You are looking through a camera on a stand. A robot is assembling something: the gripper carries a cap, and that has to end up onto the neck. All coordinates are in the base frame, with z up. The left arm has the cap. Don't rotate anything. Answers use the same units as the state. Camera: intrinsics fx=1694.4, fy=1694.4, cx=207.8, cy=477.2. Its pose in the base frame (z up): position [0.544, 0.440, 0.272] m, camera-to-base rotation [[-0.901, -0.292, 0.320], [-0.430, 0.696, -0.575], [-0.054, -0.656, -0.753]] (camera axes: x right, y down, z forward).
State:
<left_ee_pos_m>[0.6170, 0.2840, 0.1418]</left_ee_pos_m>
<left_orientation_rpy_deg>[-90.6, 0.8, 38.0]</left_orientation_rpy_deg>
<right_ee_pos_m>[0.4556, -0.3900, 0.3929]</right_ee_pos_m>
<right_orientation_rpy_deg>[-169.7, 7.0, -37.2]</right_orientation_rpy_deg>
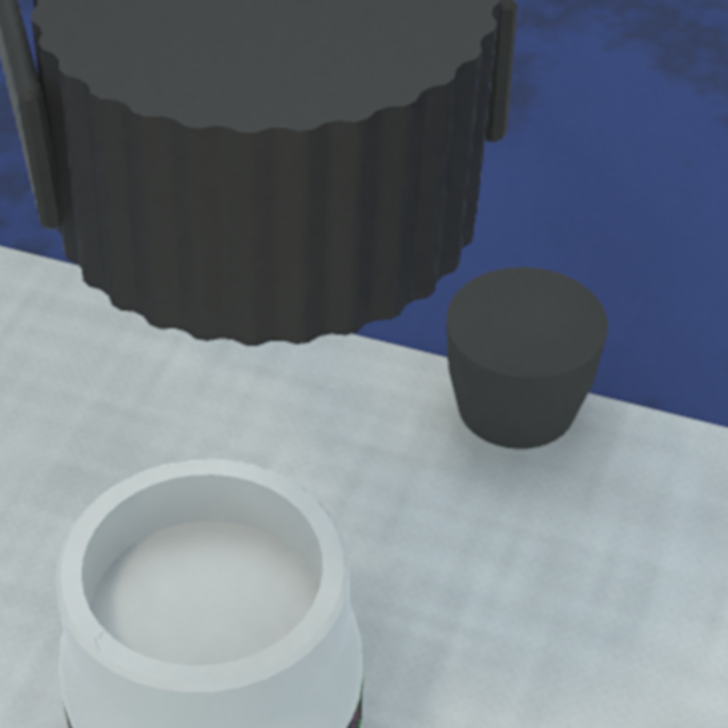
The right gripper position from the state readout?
[0.4556, -0.3900, 0.3929]

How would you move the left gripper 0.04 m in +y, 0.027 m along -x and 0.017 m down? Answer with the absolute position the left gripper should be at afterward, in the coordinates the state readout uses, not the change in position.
[0.5900, 0.3240, 0.1248]

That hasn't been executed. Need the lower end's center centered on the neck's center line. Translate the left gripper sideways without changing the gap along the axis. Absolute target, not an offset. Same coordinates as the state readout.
[0.6280, 0.2910, 0.1418]
